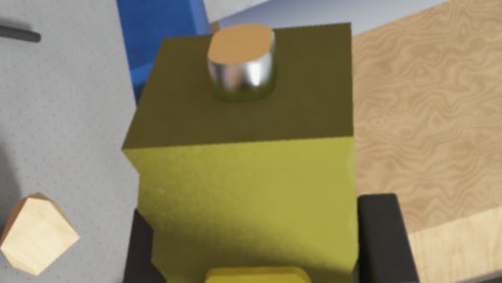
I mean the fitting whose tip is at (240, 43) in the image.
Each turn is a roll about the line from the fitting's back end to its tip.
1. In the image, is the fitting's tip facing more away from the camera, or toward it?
Toward

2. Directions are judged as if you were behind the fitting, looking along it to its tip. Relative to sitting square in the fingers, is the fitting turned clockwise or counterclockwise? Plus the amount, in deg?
Counterclockwise, 6°
